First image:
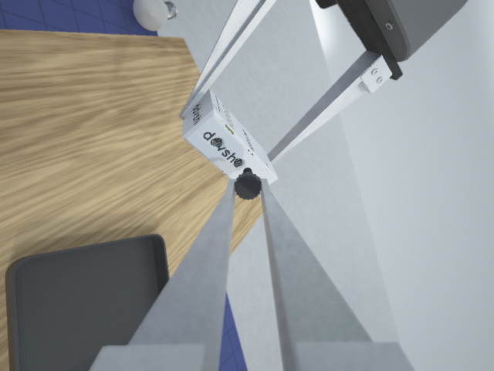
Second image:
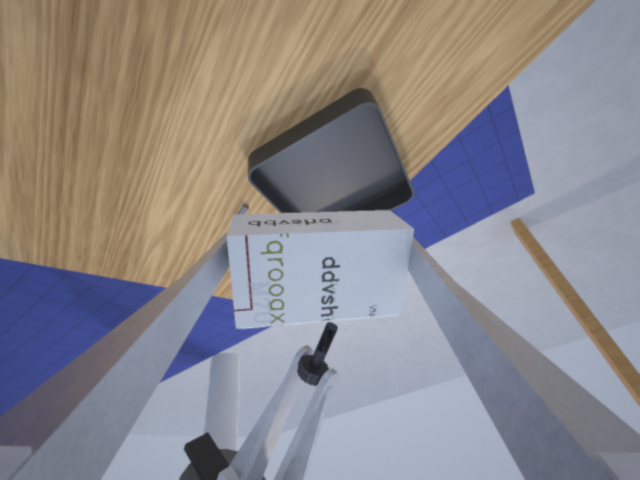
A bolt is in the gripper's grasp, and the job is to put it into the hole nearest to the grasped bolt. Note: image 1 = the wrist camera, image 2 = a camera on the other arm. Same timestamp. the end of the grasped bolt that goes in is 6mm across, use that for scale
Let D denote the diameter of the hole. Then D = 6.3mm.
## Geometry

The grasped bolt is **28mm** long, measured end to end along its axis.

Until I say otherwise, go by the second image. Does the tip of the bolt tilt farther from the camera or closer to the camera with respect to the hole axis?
Farther
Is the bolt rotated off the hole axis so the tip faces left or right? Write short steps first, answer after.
Tip at (332, 325)
20 mm back along its center line: (317, 360)
If it were straight, that would be at (331, 360)
The difference has a component of 13.9 px left
At about 2.11 px/mm, that's 13.9 / 2.11 = 6.6 mm
Its back end leans asin(6.6 / 20) = 19° that way, so its tip points right
So: Right
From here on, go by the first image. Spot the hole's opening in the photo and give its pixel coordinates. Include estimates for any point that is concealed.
(238, 163)
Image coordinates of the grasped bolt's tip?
(247, 171)
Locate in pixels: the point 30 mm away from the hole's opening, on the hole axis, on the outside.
(247, 192)
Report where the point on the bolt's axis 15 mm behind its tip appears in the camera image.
(247, 179)
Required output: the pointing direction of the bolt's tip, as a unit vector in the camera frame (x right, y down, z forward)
[-0.01, -0.37, 0.93]
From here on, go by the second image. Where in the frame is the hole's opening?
(323, 307)
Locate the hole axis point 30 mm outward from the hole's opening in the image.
(322, 359)
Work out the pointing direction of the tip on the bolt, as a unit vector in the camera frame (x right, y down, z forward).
[0.35, -0.90, -0.25]
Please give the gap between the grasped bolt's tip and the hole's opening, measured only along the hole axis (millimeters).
8.3
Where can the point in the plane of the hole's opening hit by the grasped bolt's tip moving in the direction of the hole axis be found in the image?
(333, 310)
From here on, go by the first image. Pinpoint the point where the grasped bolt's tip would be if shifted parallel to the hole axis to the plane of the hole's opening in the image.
(245, 164)
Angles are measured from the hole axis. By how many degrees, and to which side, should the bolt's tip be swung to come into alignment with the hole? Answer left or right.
6 degrees, left
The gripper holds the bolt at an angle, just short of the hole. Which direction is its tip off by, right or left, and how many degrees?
Right, 6 degrees
